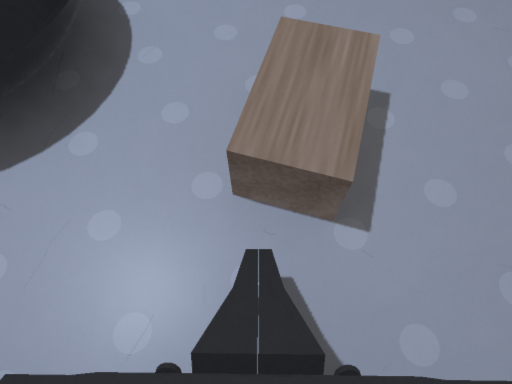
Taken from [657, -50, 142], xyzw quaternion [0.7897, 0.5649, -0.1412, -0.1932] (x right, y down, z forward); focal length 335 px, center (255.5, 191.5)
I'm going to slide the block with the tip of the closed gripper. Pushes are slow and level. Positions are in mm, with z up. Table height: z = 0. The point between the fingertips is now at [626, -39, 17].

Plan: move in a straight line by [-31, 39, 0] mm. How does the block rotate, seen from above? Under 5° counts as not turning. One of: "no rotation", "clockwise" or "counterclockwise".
counterclockwise

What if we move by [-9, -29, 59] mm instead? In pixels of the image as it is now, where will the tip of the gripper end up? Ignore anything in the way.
[119, 201]

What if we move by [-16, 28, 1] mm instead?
[311, 209]
